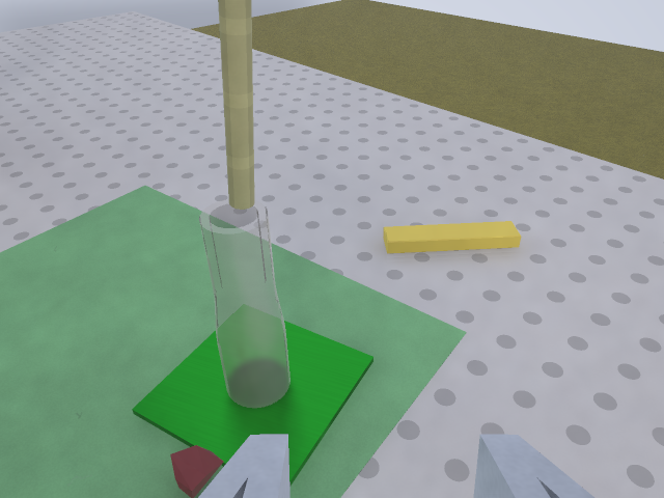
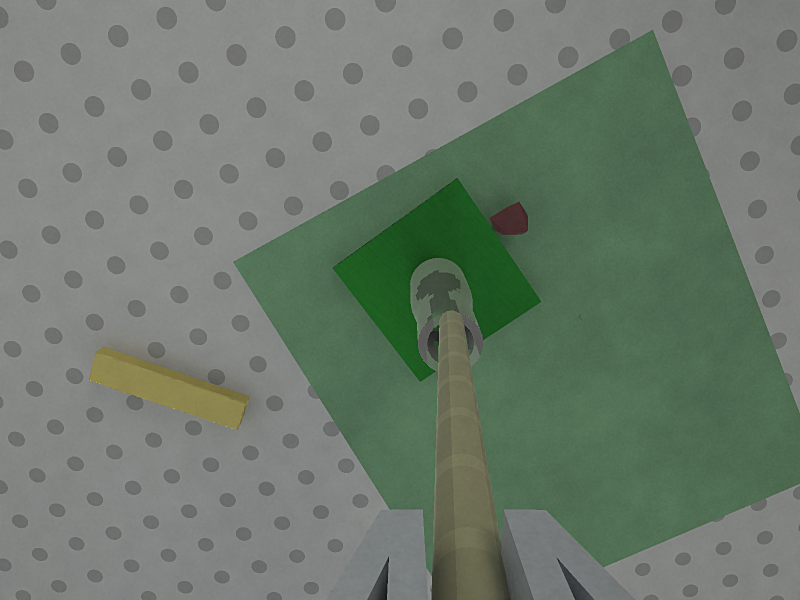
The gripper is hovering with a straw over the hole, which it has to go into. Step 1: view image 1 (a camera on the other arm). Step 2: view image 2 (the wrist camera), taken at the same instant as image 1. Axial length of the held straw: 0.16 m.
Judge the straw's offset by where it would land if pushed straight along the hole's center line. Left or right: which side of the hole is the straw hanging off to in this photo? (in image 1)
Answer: right
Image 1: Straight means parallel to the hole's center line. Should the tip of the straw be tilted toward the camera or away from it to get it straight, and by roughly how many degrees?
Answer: Toward the camera, 4.7°
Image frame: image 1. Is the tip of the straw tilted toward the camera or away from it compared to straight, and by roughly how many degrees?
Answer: Away from the camera, 4.7°
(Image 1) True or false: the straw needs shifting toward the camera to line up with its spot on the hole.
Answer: False
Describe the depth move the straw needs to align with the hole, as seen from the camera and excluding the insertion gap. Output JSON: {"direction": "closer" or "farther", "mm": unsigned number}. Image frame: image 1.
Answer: {"direction": "farther", "mm": 12}
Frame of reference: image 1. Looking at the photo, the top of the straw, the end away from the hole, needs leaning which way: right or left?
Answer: left
